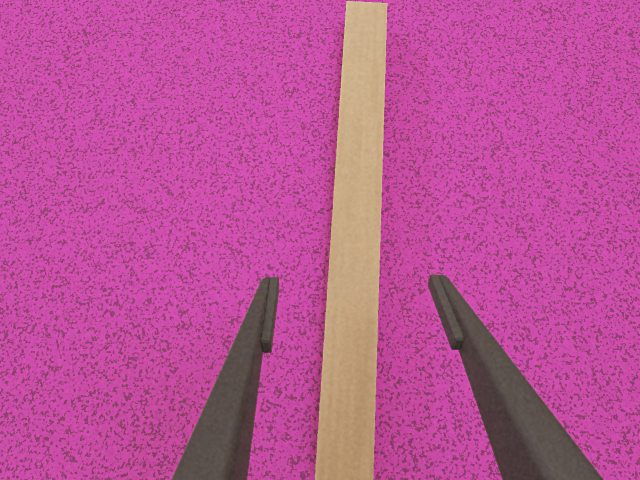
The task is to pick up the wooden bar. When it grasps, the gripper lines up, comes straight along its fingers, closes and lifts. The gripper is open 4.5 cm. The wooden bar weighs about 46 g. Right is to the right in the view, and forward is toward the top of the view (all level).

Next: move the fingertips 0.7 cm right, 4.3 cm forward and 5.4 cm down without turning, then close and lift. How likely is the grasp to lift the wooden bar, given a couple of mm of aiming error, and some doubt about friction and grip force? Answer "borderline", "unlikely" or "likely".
likely

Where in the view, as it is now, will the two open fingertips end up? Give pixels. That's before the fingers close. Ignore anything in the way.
(310, 208) and (404, 206)

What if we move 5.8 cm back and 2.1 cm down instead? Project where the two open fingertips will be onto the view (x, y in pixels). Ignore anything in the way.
(281, 472) and (423, 470)
